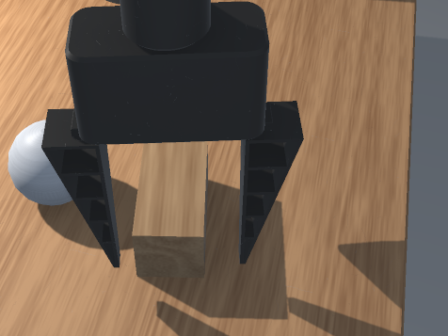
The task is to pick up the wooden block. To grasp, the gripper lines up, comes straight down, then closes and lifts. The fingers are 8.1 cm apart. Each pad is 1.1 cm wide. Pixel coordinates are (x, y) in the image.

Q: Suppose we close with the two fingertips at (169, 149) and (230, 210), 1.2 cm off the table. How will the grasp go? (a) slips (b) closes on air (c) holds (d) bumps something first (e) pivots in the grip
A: a
